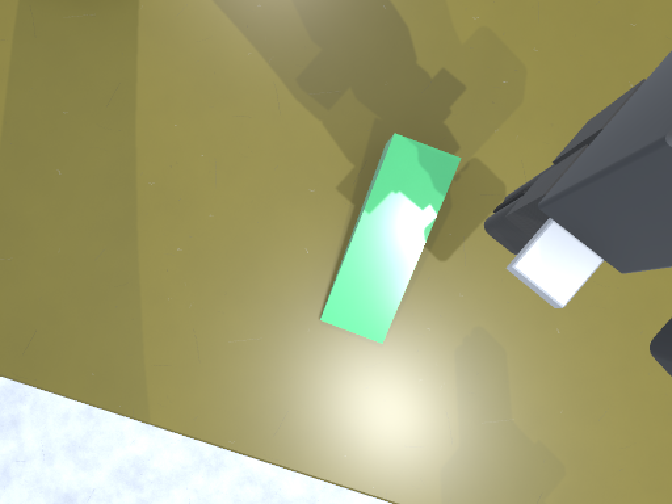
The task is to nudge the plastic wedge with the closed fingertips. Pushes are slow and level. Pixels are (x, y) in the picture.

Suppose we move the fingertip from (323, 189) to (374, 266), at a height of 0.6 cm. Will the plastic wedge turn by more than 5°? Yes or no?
Yes

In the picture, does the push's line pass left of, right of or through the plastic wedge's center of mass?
Left of it

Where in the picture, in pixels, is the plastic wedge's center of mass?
(395, 218)

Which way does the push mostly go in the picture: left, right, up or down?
down
